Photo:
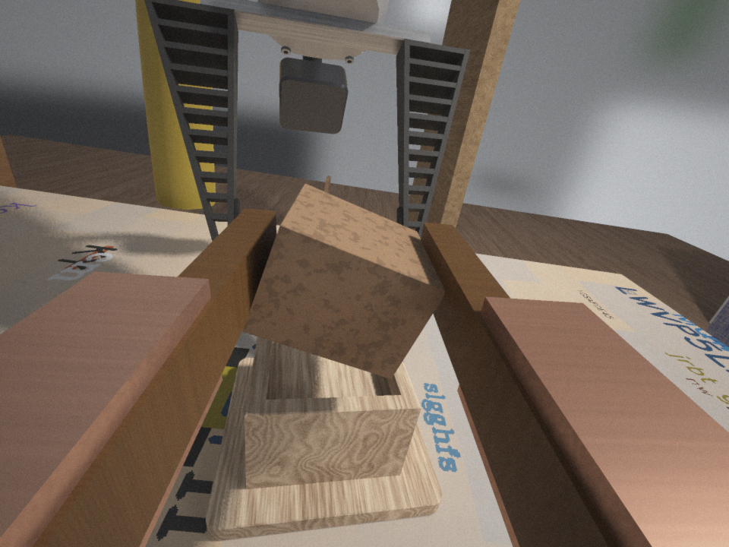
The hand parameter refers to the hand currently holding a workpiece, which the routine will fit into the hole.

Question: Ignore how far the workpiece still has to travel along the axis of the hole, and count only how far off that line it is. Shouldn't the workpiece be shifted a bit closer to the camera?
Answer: No
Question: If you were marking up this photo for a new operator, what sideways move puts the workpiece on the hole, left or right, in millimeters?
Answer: Right, 4 mm
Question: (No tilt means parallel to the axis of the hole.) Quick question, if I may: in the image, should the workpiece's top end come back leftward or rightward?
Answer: It should come back 16° leftward.
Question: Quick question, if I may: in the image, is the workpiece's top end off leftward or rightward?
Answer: It is off 16° rightward.
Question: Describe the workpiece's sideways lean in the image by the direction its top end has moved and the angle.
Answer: Right, 16°
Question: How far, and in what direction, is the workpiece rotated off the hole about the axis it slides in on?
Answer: 8 degrees clockwise
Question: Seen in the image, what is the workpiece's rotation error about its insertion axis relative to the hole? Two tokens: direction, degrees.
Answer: clockwise 8
